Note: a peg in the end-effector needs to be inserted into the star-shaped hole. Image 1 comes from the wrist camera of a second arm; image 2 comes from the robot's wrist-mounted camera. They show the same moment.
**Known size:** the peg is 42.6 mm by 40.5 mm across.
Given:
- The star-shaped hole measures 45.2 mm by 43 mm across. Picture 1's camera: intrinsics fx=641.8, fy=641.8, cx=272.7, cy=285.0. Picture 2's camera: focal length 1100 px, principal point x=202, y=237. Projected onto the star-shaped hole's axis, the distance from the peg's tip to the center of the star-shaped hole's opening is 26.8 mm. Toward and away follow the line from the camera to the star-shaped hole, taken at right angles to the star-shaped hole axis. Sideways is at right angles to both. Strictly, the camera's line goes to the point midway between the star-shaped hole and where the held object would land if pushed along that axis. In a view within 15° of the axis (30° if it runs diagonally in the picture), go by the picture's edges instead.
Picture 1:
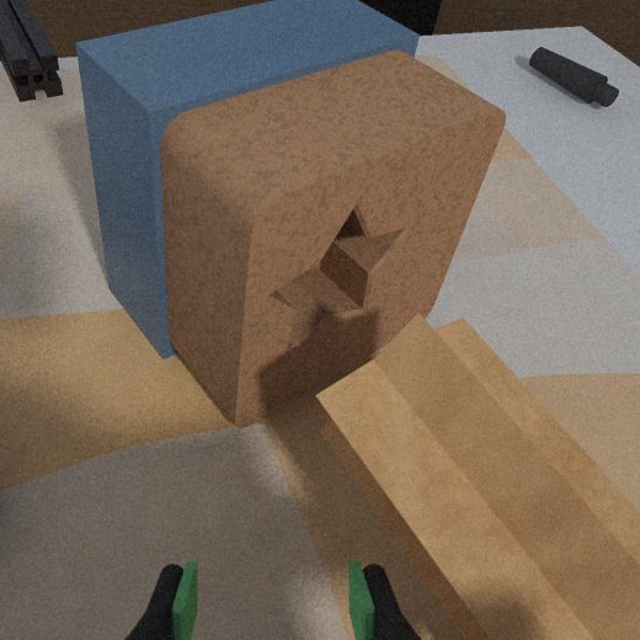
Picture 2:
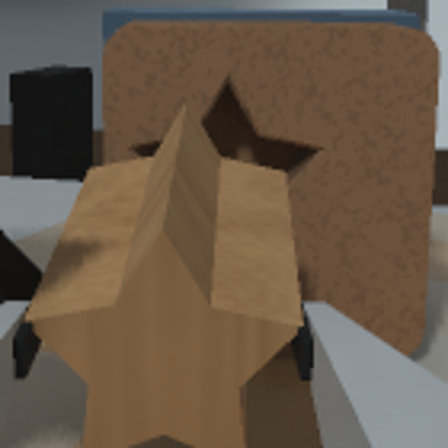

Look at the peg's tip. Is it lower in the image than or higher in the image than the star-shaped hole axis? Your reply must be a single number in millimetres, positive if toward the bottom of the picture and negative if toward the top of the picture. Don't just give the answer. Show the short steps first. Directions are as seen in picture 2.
Tip at x=187, y=200, star-shaped hole at x=226, y=180
Gap along the axis ≈ 26.8 mm
Pushed straight in, it lands at x=186, y=178
Its miss has a component of 2.3 px toward the top of the picture
Scale that way ≈ 4.05 px/mm
Offset = 2.3 / 4.05 = 0.6 mm
=> -0.6
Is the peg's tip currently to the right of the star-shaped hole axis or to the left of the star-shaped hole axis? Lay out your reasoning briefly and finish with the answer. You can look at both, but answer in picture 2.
Tip at x=187, y=200, star-shaped hole at x=226, y=180
Gap along the axis ≈ 26.8 mm
Pushed straight in, it lands at x=186, y=178
Its miss has a component of 40.1 px to the left
Scale that way ≈ 4.11 px/mm
Offset = 40.1 / 4.11 = 9.8 mm
=> Left
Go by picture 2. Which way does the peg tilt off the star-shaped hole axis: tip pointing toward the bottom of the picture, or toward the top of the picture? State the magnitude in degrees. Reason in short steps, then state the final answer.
Tip at x=187, y=200
50 mm back along its center line: x=173, y=292
If it were straight, that would be at x=189, y=256
The difference has a component of 36.7 px toward the bottom of the picture
At about 5.48 px/mm, that's 36.7 / 5.48 = 6.7 mm
Its back end leans asin(6.7 / 50) = 8° that way, so its tip points toward the top of the picture
=> Up, 8°
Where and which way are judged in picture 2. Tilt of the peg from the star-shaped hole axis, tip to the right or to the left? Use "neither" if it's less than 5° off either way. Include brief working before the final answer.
Tip at x=187, y=200
50 mm back along its center line: x=173, y=292
If it were straight, that would be at x=189, y=256
The difference has a component of 15.6 px to the left
At about 5.68 px/mm, that's 15.6 / 5.68 = 2.7 mm
Its back end leans asin(2.7 / 50) = 3° that way, so its tip points to the right
=> neither
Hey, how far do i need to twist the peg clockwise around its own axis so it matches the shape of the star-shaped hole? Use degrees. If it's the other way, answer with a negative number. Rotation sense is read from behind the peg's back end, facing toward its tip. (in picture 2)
0
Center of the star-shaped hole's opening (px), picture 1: x=338, y=282
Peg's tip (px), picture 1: x=384, y=370
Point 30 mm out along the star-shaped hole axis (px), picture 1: x=424, y=361
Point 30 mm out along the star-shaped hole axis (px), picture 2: x=232, y=205
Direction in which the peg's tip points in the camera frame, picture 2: [0.03, -0.36, 0.93]
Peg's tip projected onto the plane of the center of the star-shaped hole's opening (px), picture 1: x=309, y=296
